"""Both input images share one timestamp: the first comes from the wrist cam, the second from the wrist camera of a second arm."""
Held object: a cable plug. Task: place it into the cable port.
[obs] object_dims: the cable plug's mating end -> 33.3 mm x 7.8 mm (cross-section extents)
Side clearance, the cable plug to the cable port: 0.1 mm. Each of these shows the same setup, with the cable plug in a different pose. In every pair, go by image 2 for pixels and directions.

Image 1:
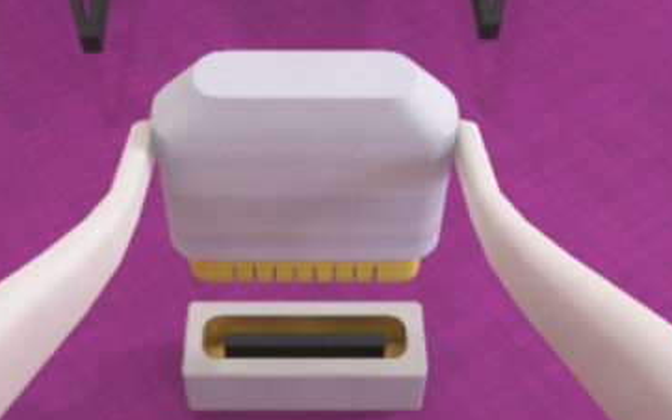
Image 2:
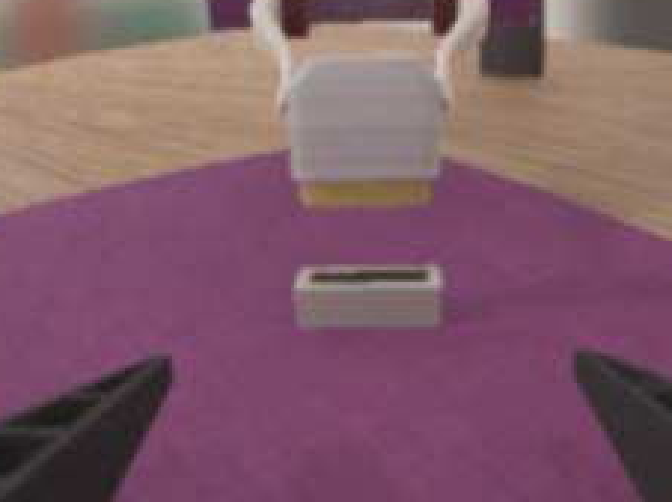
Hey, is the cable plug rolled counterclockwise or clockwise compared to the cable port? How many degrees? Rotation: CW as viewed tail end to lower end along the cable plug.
0°
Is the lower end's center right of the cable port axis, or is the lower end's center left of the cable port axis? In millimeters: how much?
0 mm
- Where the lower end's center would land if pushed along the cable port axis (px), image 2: (369, 276)
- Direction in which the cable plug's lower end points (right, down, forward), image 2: [0.02, 0.87, 0.48]
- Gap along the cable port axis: 22 mm

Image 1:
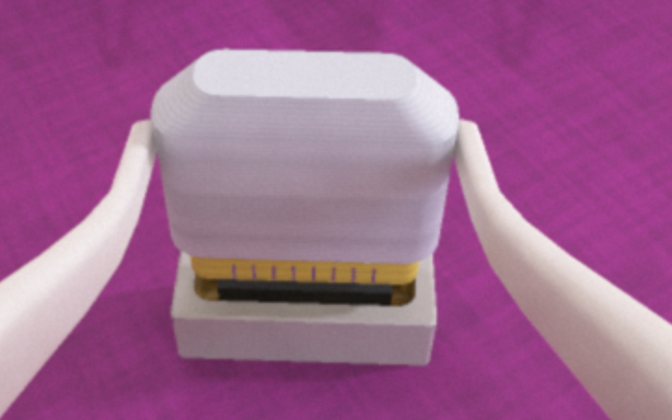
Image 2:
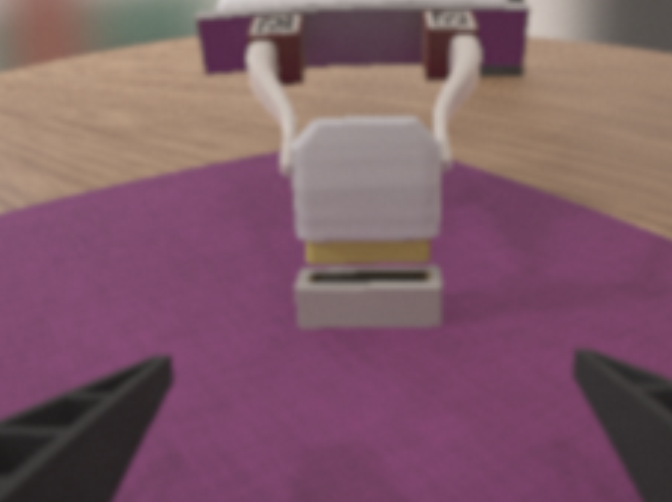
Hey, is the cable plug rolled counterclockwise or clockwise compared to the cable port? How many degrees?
0°
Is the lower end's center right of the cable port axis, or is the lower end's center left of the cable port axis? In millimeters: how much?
0 mm
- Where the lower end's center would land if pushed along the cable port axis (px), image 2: (369, 276)
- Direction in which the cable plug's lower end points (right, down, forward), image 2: [0.02, 0.87, 0.48]
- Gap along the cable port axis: 5 mm

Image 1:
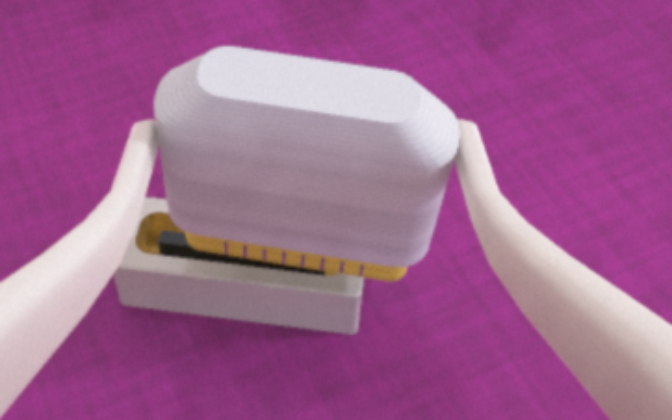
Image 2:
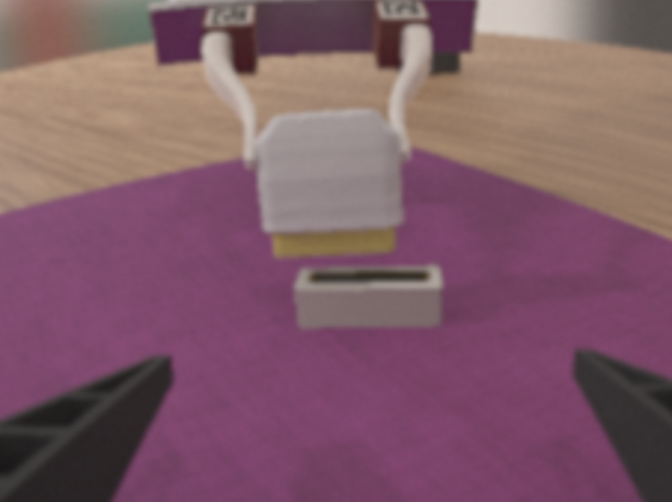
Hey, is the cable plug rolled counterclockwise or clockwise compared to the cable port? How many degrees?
Clockwise, 1°
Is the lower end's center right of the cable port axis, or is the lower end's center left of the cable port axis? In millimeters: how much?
Left, 9 mm
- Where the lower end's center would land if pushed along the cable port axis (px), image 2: (336, 272)
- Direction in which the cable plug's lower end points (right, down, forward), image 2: [0.05, 0.91, 0.42]
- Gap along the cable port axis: 7 mm
